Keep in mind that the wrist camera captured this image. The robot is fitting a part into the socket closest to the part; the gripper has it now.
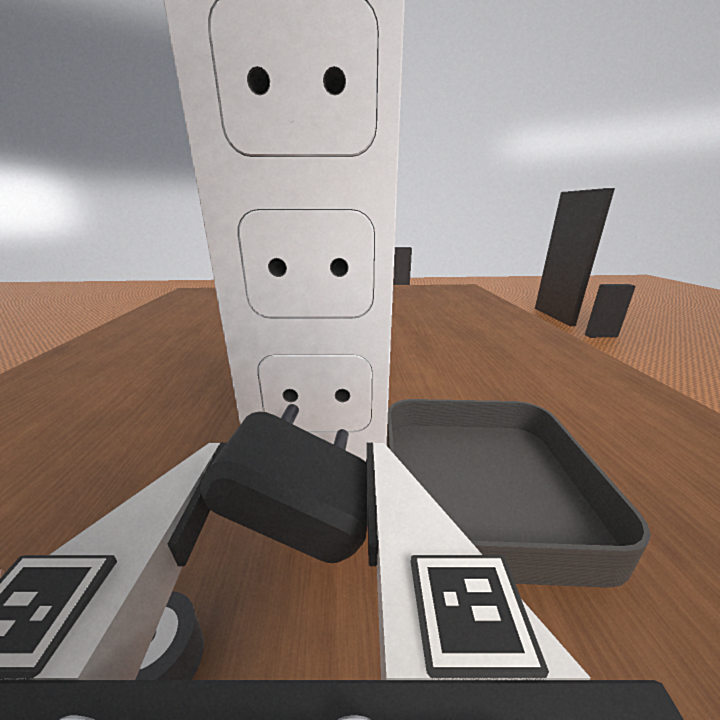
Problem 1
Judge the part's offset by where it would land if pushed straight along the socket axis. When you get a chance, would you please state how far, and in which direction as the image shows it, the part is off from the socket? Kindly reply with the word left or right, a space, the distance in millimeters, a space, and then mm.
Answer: right 2.5 mm
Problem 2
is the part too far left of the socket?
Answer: no
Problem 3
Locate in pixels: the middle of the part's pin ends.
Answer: [318, 421]
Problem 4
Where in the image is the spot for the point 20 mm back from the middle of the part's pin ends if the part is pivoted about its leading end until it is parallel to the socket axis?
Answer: [310, 461]
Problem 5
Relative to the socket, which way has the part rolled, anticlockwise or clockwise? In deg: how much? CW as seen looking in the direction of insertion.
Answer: 28 deg clockwise
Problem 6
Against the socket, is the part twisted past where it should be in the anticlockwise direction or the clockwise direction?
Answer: clockwise
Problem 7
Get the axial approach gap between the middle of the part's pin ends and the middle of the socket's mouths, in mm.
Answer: 10.1
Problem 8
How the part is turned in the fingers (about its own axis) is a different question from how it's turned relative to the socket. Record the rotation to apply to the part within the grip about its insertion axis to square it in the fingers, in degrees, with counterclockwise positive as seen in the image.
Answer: +28°
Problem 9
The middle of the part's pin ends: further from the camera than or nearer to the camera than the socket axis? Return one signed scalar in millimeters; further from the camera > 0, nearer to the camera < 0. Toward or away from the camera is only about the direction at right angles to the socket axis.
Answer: 3.6
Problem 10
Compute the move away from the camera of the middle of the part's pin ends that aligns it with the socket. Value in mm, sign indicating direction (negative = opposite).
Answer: -3.6
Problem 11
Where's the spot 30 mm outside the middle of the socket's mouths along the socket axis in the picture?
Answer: [303, 450]
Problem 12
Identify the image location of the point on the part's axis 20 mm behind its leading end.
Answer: [303, 461]
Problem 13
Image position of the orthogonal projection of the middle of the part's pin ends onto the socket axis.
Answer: [312, 411]
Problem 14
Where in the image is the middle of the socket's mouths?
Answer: [316, 395]
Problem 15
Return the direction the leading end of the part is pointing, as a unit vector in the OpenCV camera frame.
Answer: [0.10, -0.41, 0.91]
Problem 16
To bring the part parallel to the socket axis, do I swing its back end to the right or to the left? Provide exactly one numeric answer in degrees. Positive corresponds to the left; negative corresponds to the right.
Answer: -6
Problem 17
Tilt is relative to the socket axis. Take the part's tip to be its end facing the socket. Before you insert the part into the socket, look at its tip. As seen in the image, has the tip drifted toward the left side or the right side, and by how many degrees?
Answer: The right side, 6 degrees
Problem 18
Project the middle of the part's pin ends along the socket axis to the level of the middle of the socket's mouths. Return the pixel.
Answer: [321, 405]
